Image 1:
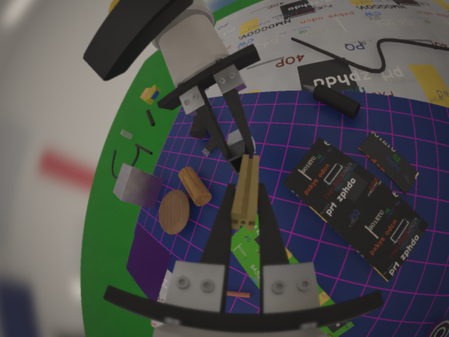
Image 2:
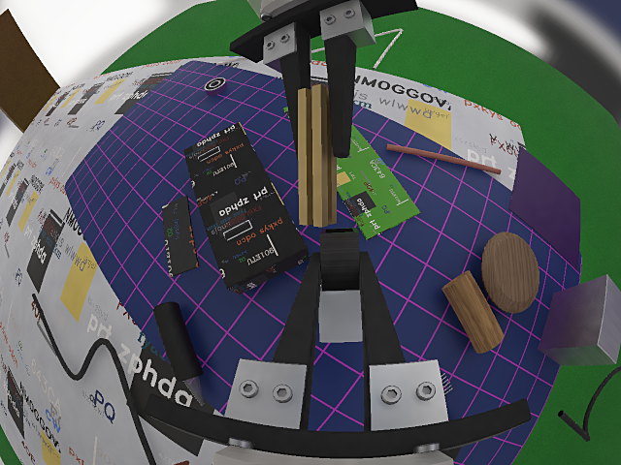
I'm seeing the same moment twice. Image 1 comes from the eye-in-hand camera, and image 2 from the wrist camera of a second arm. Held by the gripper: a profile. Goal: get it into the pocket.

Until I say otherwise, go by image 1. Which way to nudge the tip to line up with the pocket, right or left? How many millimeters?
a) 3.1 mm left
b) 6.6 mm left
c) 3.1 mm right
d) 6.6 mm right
b
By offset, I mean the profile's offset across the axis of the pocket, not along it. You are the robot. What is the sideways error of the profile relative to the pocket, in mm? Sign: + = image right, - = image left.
+6.6 mm
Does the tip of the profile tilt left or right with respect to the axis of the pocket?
Right
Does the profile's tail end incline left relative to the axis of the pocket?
Yes
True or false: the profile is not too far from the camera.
True
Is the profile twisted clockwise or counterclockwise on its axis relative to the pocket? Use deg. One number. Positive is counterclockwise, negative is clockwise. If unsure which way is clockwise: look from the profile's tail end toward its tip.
-30
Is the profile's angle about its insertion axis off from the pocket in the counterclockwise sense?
No.
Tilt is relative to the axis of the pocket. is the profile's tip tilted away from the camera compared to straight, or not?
yes
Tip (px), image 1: [250, 161]
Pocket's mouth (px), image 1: [240, 164]
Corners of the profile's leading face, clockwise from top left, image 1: [243, 154], [259, 155], [257, 169], [242, 167]
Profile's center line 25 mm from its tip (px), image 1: [247, 185]
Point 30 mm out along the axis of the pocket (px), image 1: [238, 195]
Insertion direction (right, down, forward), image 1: [0.09, -0.55, 0.83]
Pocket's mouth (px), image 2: [339, 230]
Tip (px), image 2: [318, 223]
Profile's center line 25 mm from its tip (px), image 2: [317, 155]
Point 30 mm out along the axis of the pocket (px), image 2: [335, 149]
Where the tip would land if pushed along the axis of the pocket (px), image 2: [318, 231]
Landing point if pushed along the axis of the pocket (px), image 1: [250, 159]
